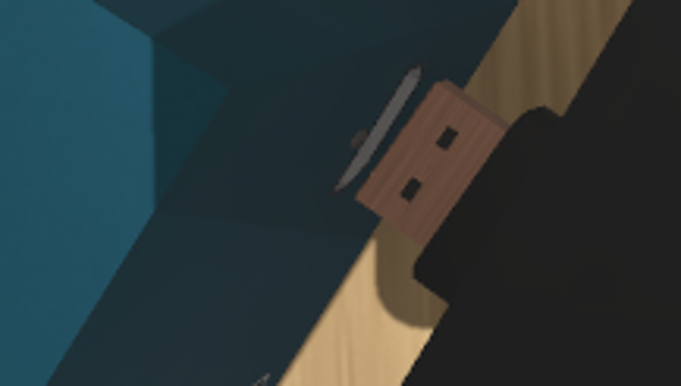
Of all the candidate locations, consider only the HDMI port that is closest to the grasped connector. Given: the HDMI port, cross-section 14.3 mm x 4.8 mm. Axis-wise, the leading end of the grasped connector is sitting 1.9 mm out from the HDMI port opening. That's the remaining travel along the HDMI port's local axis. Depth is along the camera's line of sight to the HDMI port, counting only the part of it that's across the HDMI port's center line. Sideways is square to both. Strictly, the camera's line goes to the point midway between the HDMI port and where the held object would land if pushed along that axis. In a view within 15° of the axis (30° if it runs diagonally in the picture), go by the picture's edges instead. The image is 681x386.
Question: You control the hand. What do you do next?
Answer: Swing the grasped connector's tail end 3° up in the image, pivoting on its tip. Turn it 3° counterclockwise, as seen from its tail end. Shift the grasped connector 1.7 mm towards the camera. Then push it straight in.
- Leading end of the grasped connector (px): (404, 135)
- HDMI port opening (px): (381, 126)
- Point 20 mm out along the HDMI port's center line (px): (550, 234)
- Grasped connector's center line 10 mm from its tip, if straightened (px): (487, 189)
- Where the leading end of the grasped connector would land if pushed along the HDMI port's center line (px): (388, 125)
